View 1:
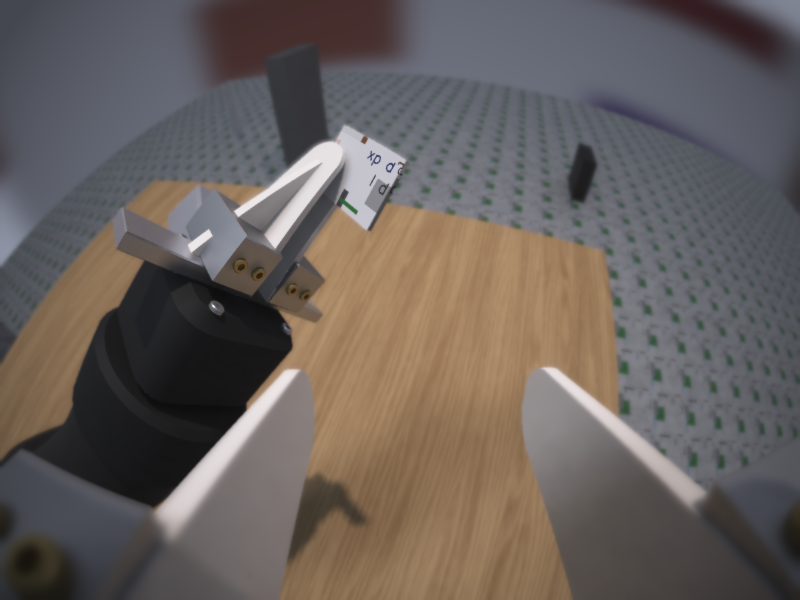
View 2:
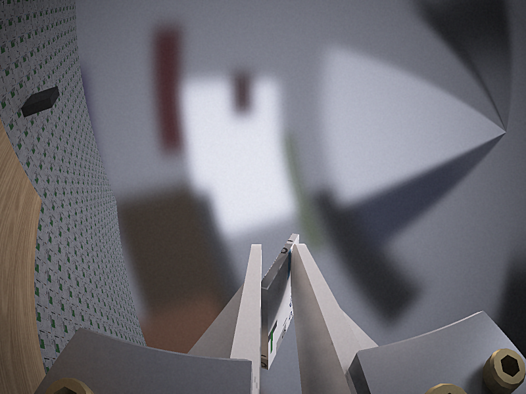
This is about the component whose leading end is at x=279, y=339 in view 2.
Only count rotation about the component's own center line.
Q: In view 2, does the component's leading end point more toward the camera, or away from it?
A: Away

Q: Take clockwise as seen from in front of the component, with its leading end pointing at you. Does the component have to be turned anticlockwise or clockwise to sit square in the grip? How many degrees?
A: 22.2 degrees clockwise

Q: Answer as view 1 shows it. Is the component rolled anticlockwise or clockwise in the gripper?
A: Anticlockwise

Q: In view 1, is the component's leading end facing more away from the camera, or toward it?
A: Toward

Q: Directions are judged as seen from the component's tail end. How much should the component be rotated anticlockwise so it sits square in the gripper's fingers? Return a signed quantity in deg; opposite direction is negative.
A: 22.2
